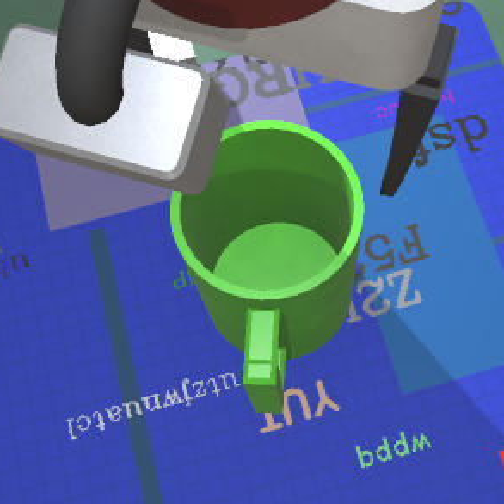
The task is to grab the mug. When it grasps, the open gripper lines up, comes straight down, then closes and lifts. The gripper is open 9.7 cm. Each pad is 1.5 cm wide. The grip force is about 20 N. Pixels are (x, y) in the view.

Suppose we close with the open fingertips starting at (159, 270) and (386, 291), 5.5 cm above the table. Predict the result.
It's held firmly, and lifts cleanly.
